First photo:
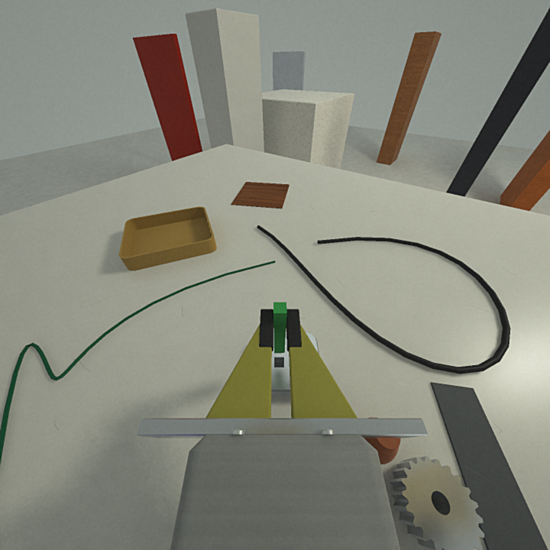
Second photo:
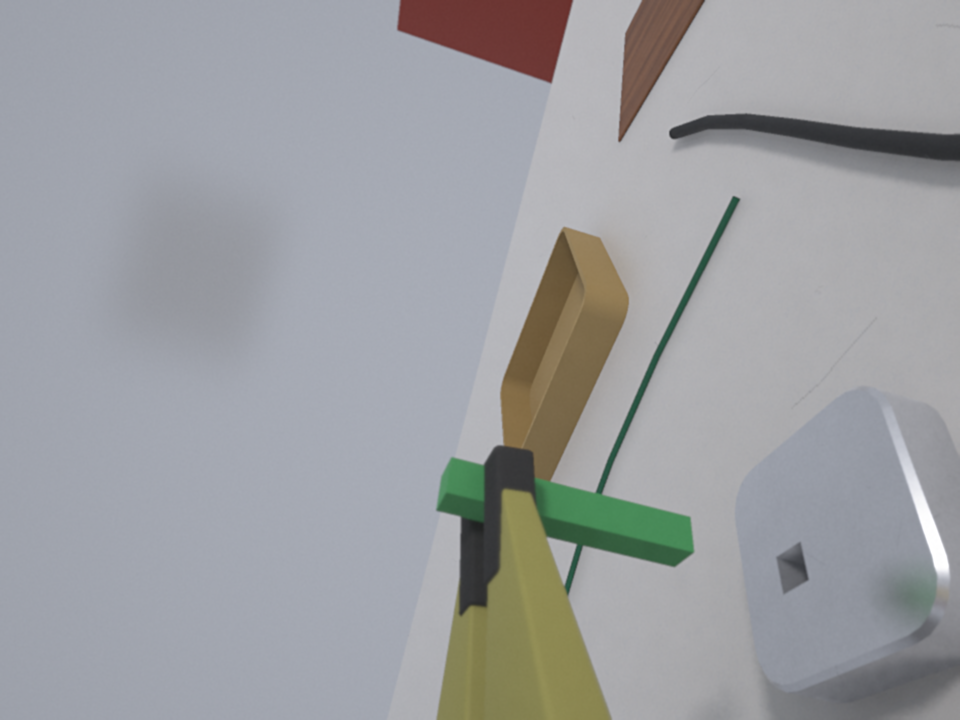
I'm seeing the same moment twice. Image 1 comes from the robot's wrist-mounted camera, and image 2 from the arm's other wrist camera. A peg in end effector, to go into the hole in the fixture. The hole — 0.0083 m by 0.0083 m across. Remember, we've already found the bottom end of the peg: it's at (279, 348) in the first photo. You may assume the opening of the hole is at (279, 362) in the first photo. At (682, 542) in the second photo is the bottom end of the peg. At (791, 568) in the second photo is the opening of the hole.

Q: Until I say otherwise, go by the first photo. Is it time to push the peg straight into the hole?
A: Yes. It's lined up and straight, so slide it straight in.

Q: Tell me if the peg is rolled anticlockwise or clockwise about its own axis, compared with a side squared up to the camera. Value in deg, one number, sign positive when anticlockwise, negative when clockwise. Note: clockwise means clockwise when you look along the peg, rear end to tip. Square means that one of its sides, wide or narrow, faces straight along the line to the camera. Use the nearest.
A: 2
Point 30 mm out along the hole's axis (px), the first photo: (279, 344)
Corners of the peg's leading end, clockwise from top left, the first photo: (274, 343), (284, 343), (284, 353), (274, 353)
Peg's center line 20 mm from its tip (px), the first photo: (279, 334)
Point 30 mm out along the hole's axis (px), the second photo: (658, 536)
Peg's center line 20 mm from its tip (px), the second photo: (590, 519)
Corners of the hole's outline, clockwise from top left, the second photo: (776, 557), (800, 541), (809, 580), (783, 594)
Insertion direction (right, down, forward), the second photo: [0.95, 0.26, 0.16]
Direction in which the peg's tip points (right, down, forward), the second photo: [0.95, 0.26, 0.16]
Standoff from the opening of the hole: 25 mm
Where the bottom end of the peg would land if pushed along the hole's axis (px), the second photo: (792, 568)
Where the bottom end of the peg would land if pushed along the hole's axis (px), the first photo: (279, 362)
